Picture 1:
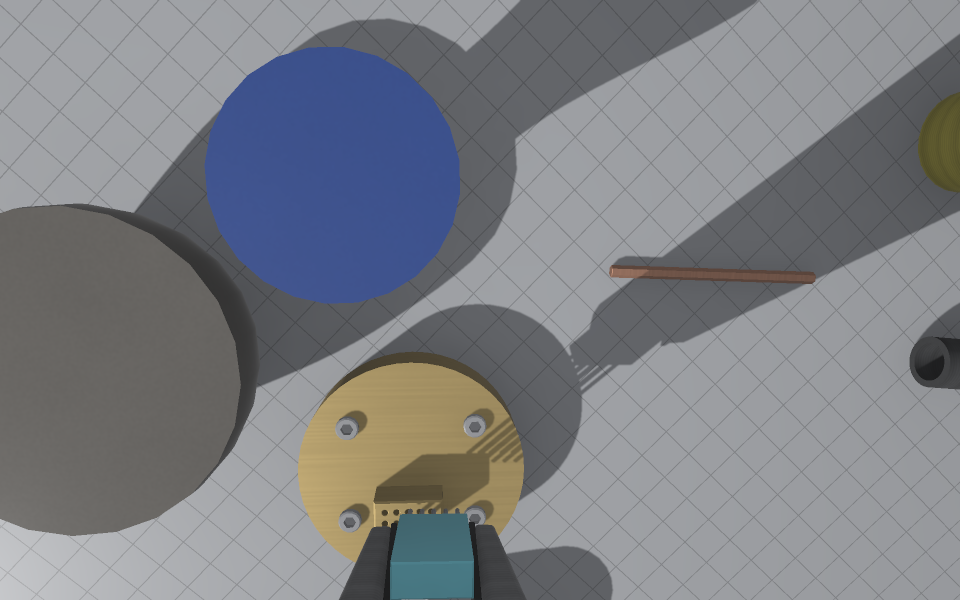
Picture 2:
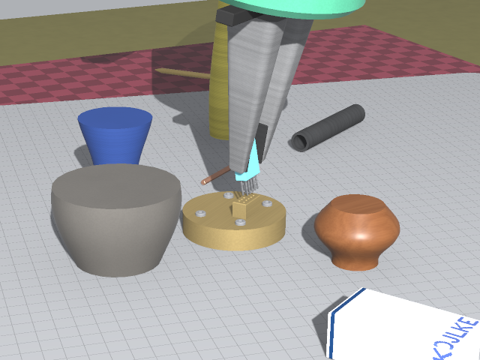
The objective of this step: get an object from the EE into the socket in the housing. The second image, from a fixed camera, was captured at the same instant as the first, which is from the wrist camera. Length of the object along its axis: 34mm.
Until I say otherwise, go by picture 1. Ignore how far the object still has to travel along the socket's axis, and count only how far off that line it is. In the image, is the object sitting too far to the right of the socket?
Yes
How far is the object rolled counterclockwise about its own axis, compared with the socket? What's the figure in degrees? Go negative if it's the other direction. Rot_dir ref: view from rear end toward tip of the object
-1
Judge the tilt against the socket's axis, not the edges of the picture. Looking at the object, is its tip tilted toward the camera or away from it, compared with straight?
away
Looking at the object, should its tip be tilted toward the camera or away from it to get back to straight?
toward
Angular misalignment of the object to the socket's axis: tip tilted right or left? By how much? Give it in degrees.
right, 1°
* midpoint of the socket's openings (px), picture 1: [408, 517]
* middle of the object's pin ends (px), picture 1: [433, 516]
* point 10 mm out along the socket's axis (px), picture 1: [406, 541]
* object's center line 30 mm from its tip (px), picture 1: [432, 571]
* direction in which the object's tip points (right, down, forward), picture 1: [-0.06, 0.03, 1.00]
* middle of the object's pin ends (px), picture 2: [250, 191]
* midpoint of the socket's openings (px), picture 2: [246, 198]
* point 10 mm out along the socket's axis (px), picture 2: [247, 179]
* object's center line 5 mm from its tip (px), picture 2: [249, 182]
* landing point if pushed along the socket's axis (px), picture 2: [250, 194]
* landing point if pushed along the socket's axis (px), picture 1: [433, 513]
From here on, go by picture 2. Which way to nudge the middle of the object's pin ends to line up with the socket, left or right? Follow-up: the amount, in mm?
left, 1.8 mm
